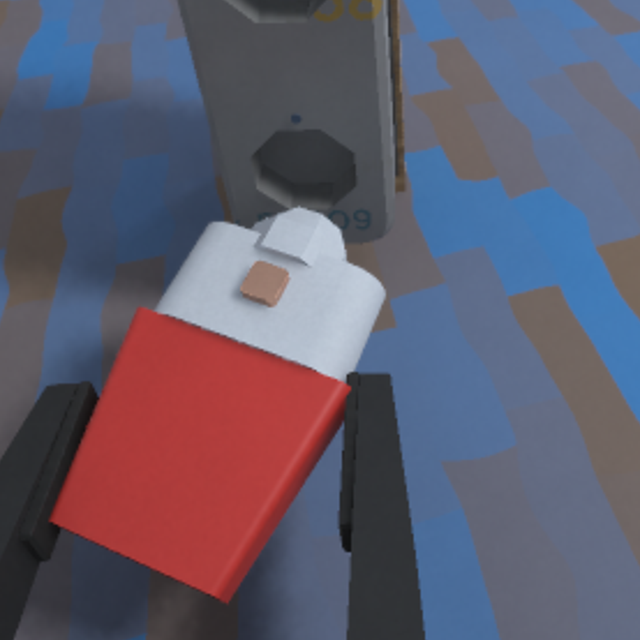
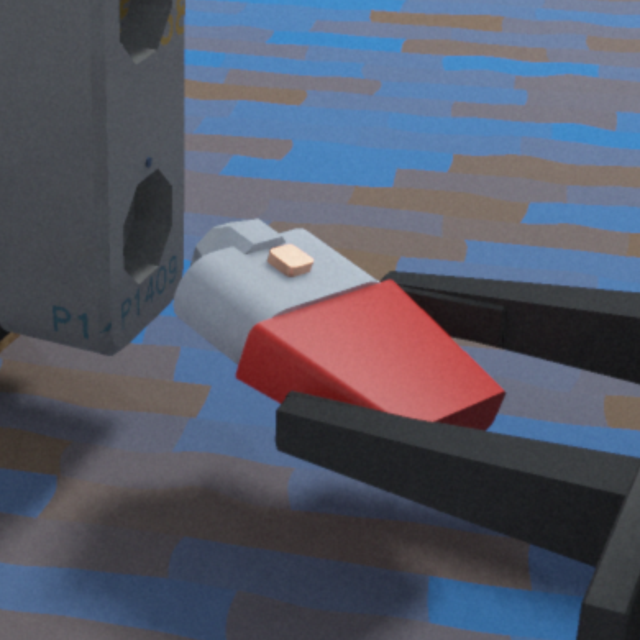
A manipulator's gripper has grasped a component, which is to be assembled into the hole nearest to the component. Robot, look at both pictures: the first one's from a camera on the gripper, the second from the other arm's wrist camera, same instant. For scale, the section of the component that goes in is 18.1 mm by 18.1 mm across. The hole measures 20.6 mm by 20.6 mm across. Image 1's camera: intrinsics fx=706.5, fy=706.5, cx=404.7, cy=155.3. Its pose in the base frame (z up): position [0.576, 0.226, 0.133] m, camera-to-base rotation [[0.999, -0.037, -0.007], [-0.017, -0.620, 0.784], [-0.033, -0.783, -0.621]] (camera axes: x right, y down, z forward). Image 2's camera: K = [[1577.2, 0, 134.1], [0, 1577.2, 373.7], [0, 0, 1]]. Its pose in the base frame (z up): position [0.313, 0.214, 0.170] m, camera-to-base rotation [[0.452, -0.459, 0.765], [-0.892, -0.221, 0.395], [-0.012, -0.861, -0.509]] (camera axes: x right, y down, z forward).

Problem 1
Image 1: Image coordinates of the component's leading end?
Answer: (313, 227)
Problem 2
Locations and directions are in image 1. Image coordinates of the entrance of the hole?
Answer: (304, 171)
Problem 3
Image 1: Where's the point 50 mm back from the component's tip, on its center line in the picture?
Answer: (173, 494)
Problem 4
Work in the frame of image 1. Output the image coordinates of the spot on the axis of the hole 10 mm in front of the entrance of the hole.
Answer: (299, 204)
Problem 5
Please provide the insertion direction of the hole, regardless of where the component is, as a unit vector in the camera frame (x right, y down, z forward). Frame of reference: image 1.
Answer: [-0.02, -0.62, 0.78]
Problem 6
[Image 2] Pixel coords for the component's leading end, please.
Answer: (213, 250)
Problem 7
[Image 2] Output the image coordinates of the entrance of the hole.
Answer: (148, 226)
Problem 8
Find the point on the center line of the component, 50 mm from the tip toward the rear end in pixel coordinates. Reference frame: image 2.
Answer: (410, 398)
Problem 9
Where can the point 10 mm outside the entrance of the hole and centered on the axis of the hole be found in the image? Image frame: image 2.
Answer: (196, 236)
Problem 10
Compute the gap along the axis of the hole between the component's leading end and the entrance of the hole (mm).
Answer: 12.6 mm
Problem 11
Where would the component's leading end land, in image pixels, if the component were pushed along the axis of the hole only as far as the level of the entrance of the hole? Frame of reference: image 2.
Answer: (154, 238)
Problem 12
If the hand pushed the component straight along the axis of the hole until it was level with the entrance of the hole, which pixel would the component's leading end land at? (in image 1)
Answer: (318, 184)
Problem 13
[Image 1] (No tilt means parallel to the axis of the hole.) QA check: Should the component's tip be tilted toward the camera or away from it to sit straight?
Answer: The tip should be tilted 17° away from the camera.
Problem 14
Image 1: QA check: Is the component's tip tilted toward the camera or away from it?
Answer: The tip is tilted 17° toward the camera.
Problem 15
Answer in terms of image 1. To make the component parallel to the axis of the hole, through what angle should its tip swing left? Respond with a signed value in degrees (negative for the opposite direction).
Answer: 18
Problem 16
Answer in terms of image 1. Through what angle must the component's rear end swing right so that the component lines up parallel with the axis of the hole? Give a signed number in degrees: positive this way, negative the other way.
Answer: 18
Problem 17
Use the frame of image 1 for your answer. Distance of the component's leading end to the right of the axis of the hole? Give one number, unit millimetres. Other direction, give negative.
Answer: 3.1
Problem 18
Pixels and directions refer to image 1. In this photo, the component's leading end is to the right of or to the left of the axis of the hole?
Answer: right
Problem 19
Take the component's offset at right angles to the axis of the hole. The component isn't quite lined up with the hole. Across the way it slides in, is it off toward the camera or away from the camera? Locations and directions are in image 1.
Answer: away
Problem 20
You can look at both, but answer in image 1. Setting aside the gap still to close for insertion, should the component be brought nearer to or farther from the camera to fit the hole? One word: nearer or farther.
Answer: nearer
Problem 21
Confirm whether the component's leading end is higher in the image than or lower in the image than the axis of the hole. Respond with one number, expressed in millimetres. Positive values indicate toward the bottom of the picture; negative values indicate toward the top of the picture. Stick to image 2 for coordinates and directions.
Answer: 1.9
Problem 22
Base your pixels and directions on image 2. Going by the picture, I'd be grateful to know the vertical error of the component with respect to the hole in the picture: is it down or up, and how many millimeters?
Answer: Down, 1.9 mm
